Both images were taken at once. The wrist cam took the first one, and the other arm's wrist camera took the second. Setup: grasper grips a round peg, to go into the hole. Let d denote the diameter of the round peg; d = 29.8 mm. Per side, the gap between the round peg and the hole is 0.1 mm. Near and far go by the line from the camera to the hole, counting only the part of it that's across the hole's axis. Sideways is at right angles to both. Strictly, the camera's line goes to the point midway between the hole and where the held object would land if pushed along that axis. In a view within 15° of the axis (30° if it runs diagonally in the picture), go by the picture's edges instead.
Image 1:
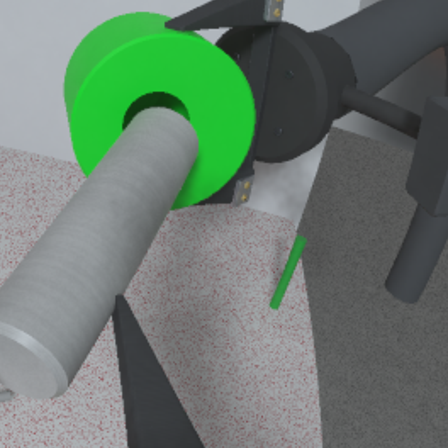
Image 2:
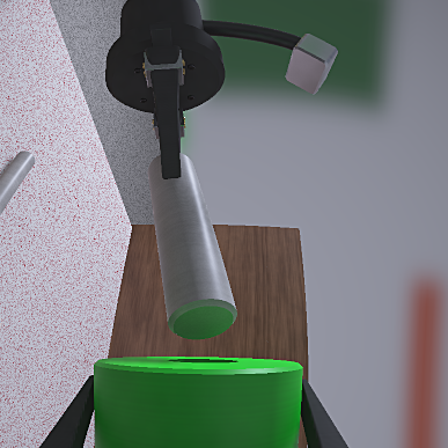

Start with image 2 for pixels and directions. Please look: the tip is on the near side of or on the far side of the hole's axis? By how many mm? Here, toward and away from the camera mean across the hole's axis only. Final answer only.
0.0 mm
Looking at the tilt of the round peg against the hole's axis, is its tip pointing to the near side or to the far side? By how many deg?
29° to the near side
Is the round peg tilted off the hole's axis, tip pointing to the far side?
No
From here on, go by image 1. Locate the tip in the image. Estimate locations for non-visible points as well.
(164, 138)
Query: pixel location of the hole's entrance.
(156, 124)
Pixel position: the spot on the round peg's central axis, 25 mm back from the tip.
(144, 170)
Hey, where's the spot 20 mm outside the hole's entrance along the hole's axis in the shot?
(167, 143)
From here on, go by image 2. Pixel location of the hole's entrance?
(203, 360)
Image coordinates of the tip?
(203, 324)
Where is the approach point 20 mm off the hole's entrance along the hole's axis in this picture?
(203, 313)
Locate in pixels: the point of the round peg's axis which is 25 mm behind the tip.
(194, 278)
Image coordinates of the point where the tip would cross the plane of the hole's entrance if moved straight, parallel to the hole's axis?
(203, 360)
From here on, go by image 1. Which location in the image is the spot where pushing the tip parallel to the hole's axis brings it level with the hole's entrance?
(156, 124)
